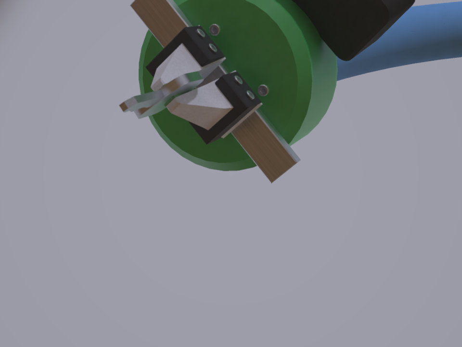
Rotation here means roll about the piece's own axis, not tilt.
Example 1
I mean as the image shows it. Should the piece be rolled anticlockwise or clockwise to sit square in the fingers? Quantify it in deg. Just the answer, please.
7 degrees anticlockwise
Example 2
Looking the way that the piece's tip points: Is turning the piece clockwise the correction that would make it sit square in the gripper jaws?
yes
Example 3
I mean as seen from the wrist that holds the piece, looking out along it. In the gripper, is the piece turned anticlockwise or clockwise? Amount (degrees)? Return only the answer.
7 degrees anticlockwise
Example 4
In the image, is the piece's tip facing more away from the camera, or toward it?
toward
